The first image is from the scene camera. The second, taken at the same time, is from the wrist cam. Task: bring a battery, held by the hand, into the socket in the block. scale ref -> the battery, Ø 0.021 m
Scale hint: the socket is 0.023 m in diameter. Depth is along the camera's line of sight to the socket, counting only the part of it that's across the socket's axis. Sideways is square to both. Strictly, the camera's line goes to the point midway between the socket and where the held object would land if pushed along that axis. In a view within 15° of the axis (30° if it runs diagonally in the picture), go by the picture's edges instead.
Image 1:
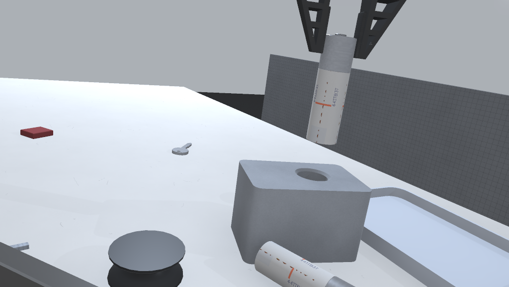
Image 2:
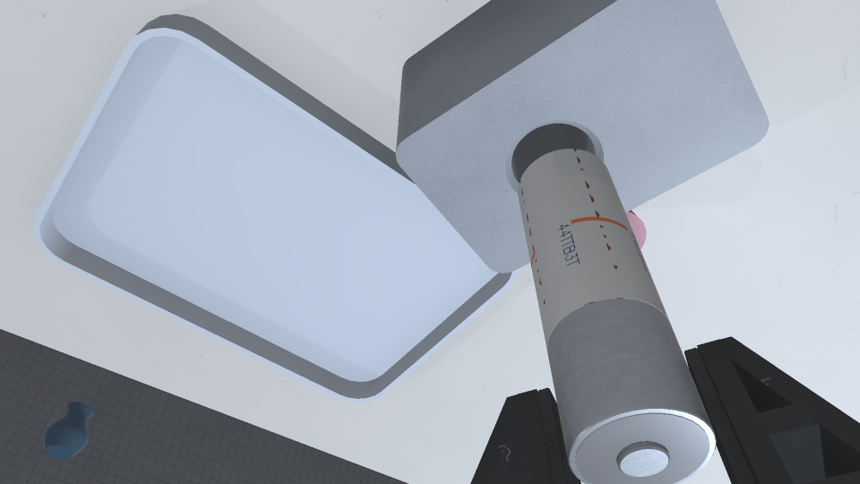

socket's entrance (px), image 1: (312, 174)
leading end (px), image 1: (321, 140)
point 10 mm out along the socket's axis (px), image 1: (315, 161)
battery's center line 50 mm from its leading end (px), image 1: (334, 67)
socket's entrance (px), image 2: (554, 164)
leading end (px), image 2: (563, 188)
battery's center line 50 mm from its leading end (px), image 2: (611, 351)
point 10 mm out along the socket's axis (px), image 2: (560, 184)
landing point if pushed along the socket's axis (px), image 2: (545, 127)
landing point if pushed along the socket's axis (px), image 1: (313, 179)
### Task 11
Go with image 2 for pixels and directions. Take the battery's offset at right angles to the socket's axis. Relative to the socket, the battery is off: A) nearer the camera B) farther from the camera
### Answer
A
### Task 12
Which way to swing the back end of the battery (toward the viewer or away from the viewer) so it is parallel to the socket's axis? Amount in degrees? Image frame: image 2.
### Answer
0°
